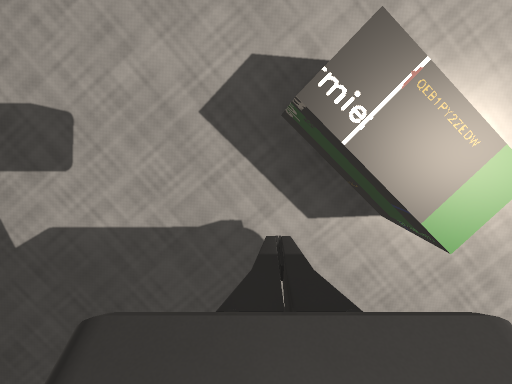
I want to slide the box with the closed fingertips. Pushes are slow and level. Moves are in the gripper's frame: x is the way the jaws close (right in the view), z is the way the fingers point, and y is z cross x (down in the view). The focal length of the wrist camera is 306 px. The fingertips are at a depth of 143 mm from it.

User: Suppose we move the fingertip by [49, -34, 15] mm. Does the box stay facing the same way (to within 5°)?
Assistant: No

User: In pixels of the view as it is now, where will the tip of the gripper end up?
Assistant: [387, 162]

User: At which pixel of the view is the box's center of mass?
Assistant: [381, 139]

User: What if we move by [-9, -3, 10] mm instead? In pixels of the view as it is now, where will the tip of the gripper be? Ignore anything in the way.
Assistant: [259, 224]

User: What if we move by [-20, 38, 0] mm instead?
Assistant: [237, 297]

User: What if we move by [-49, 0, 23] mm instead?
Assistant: [182, 214]
